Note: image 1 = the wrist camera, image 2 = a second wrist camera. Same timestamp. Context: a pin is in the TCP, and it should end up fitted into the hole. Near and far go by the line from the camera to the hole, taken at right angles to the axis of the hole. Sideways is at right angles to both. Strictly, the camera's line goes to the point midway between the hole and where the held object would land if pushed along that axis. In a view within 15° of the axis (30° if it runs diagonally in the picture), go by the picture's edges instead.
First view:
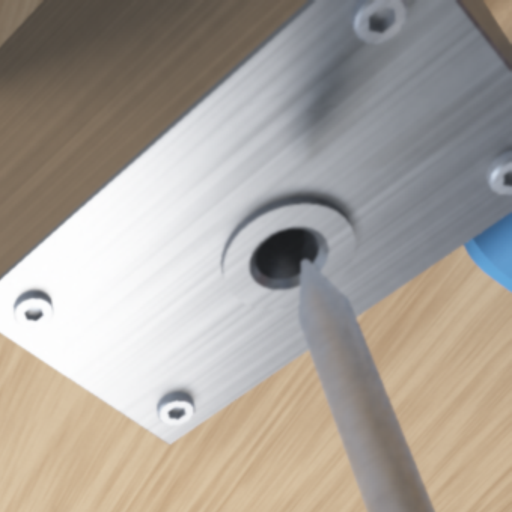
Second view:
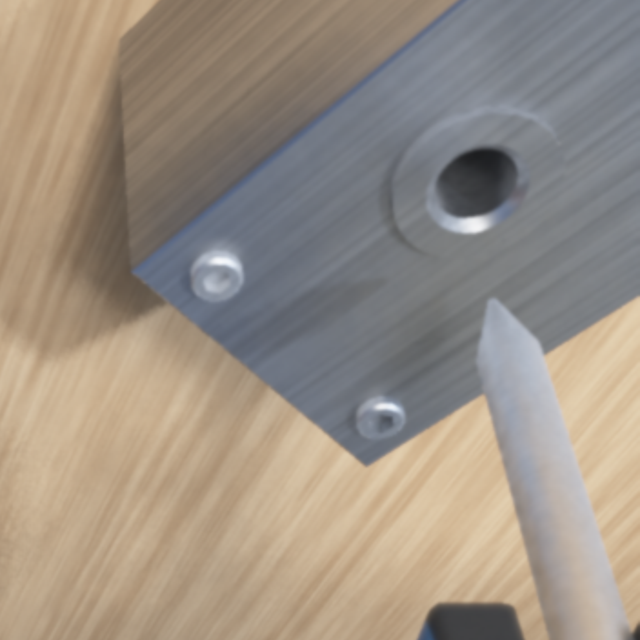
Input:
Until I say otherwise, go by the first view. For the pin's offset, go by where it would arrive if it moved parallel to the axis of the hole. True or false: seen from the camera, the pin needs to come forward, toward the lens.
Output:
False
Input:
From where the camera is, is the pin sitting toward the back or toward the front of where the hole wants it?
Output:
front
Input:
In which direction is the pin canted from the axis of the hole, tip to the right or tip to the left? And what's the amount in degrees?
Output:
1° left
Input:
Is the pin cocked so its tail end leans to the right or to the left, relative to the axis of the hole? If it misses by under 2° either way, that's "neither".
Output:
neither
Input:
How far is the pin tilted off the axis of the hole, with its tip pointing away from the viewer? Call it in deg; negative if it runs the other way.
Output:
-2
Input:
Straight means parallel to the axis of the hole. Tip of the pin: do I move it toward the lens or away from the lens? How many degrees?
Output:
Away from the lens, 2°
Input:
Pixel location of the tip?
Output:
(305, 262)
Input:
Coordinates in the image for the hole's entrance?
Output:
(288, 259)
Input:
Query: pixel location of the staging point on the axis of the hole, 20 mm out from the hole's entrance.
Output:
(331, 390)
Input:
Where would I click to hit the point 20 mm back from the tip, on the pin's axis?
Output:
(361, 409)
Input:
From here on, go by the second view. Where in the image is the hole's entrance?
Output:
(477, 189)
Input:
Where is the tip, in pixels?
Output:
(492, 302)
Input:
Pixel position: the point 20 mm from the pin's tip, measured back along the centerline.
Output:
(538, 460)
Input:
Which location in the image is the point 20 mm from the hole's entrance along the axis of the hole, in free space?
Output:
(529, 338)
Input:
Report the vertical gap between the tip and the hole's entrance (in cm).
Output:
0.78
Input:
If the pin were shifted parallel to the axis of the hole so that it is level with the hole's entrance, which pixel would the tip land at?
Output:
(474, 247)
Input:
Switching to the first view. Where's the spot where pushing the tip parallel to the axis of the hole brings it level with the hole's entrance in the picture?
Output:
(288, 214)
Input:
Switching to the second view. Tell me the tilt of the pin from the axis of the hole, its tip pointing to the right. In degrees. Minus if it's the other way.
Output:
1
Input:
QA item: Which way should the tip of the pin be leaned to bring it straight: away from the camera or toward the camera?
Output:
The tip should be leaned 2° toward the camera.
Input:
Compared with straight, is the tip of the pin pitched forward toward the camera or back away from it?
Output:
The tip is pitched back away from the camera.
